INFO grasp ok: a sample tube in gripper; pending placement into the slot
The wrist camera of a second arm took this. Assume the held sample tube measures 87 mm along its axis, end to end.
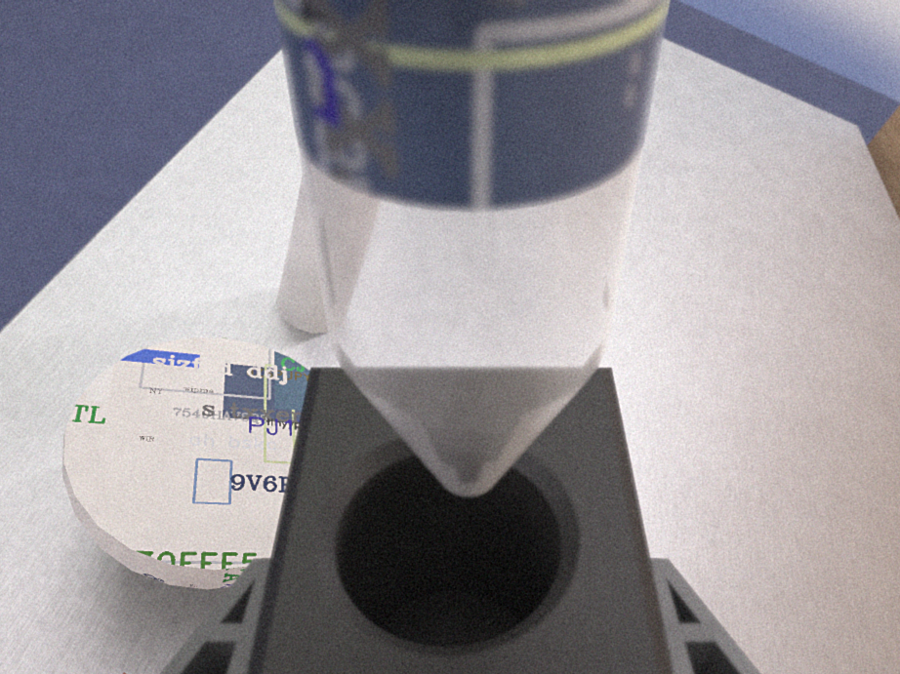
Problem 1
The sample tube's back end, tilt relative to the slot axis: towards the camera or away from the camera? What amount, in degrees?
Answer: 0°
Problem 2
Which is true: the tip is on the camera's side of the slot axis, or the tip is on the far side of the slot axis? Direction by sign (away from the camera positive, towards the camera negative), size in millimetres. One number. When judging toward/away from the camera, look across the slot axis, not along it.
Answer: +2
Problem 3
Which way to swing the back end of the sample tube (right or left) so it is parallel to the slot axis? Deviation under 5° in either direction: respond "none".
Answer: none
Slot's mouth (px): (447, 528)
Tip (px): (468, 472)
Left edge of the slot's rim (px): (333, 529)
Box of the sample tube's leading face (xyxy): [439, 450, 496, 495]
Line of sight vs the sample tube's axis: 38°
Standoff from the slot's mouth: 9 mm
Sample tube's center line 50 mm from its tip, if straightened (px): (471, 21)
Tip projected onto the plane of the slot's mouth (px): (467, 517)
